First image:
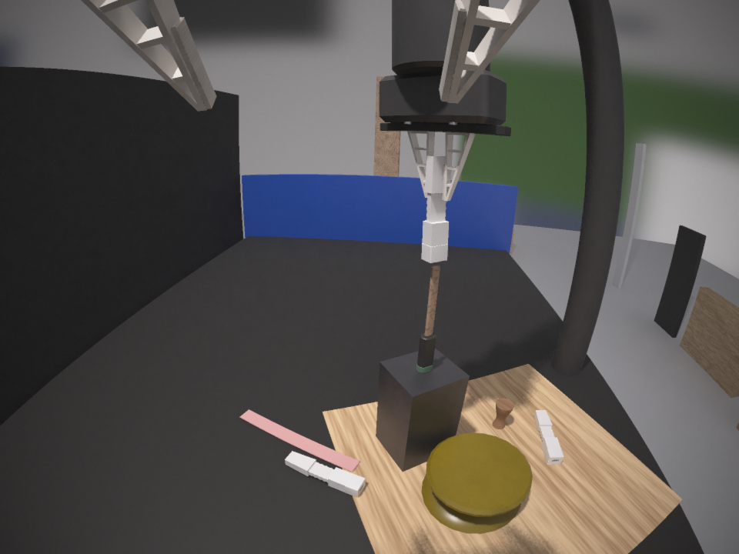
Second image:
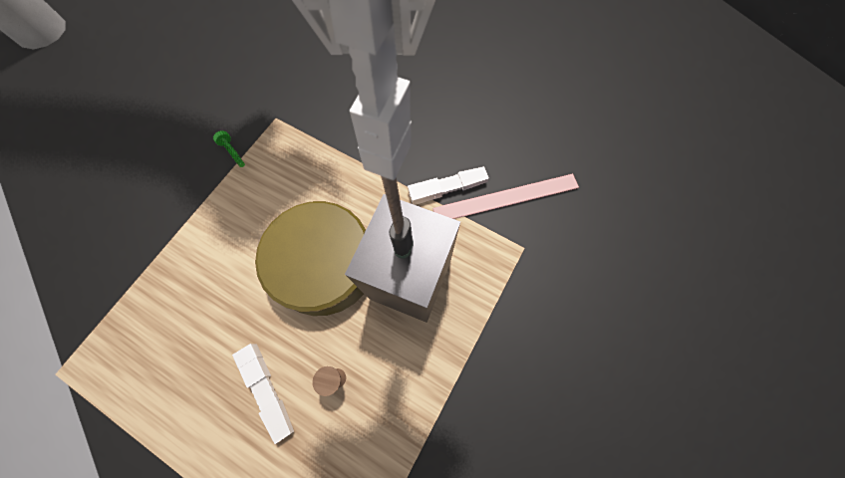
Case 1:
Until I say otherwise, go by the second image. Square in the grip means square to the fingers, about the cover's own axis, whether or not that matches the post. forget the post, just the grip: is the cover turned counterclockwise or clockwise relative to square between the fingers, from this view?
clockwise

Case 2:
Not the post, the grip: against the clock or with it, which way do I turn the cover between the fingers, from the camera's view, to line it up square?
against

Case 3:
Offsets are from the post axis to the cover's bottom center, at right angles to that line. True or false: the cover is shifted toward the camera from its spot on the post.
False

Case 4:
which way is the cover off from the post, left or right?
right

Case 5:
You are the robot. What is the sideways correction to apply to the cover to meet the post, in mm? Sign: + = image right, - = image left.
-1.1 mm

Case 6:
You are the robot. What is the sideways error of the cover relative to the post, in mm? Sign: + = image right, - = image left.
+1.1 mm

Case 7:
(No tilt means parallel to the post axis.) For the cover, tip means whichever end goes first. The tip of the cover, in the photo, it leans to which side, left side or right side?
left
